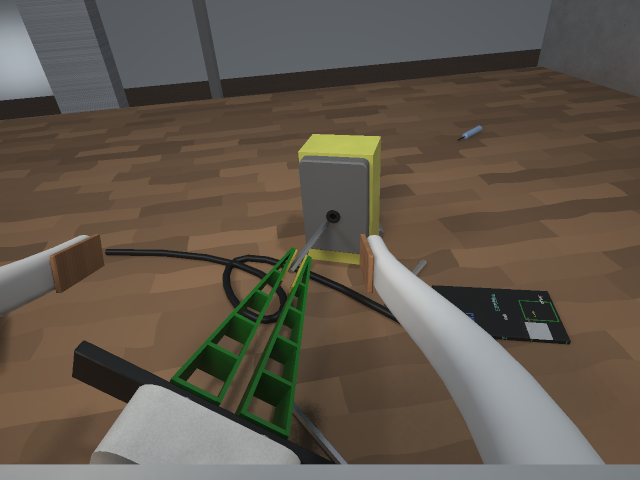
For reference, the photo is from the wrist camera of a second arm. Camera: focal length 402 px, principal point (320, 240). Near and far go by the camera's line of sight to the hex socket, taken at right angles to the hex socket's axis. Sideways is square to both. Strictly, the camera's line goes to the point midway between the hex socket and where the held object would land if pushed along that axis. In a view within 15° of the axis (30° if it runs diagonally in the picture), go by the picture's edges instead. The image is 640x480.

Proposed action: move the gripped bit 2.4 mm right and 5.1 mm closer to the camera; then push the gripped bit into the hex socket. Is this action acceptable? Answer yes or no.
No. Swing the gripped bit's back end 7° right and 3° closer to the camera, pivoting on its tip. Turn it 24° counterclockwise, as seen from its back end. Then make that move, and slide it straight in.

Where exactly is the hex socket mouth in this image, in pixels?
(333, 217)

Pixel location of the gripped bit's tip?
(326, 222)

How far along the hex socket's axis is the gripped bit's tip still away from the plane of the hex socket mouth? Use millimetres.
2.2 mm

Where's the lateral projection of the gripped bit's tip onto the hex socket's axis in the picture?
(332, 218)

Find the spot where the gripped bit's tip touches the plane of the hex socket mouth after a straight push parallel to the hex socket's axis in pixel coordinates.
(327, 220)
